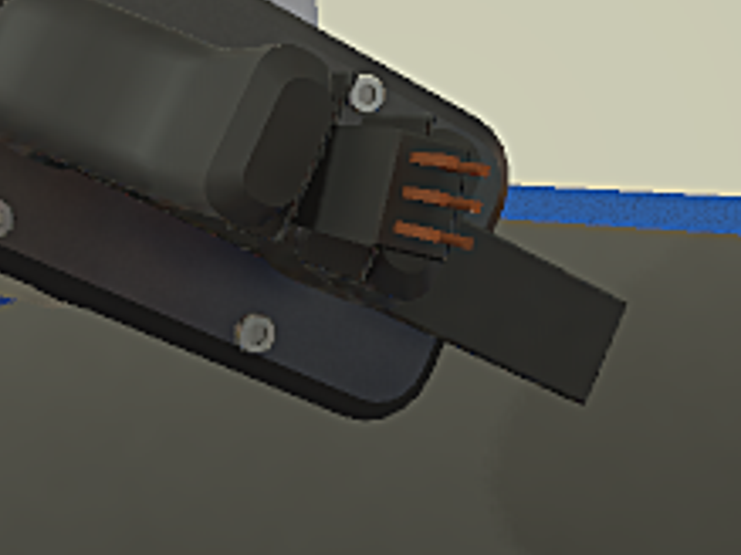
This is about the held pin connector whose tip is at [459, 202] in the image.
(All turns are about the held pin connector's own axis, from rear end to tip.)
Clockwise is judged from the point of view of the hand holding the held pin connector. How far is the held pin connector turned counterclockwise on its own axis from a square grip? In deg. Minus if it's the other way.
-12

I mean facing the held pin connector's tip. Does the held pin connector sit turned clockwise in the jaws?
No

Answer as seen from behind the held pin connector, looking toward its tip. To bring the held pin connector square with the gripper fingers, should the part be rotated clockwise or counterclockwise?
Counterclockwise
